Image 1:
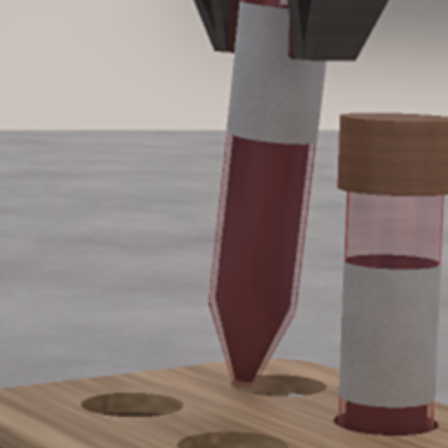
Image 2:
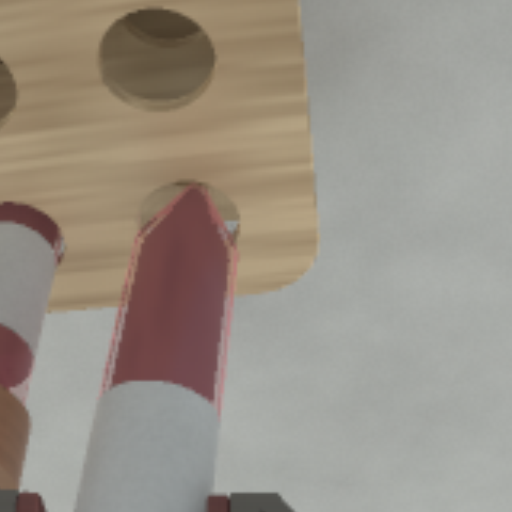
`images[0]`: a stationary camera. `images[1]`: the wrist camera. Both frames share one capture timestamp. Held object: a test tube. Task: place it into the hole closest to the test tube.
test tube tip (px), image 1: (243, 384)
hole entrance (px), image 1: (278, 385)
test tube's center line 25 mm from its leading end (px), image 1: (261, 229)
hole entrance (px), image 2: (188, 223)
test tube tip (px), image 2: (196, 193)
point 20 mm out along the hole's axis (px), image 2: (181, 318)
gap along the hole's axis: 0.3 mm
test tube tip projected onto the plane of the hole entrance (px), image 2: (196, 192)
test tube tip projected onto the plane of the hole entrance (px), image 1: (243, 386)
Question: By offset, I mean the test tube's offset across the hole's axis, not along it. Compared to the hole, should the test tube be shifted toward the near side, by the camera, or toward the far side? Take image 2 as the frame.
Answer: Toward the far side, 5.8 mm.
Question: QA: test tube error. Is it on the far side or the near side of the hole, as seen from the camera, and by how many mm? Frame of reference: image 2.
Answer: Near side, 5.8 mm
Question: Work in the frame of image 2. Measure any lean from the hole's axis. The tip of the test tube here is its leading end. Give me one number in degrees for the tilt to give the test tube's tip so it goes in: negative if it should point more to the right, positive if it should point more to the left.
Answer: +3.8°
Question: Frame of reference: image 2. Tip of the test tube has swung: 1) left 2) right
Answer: 2
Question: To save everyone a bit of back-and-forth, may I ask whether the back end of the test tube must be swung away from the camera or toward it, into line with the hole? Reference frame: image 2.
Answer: Toward
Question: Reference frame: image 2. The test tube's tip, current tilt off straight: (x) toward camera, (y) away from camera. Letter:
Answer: x
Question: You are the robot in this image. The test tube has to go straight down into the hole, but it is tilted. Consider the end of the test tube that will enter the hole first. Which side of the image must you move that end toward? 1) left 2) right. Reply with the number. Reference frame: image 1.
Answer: 2
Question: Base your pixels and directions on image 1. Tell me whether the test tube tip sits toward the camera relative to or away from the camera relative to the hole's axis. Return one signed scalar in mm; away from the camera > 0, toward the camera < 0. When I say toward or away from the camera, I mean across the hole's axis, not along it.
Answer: -1.5
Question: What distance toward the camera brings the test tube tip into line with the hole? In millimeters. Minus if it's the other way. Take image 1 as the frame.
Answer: -1.5
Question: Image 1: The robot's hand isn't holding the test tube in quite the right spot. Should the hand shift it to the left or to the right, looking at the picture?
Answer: It should shift it to the right.
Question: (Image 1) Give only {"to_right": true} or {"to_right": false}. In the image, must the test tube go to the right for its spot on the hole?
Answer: {"to_right": true}
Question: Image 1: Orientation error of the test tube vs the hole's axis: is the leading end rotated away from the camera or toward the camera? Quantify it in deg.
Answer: 2.2 degrees away
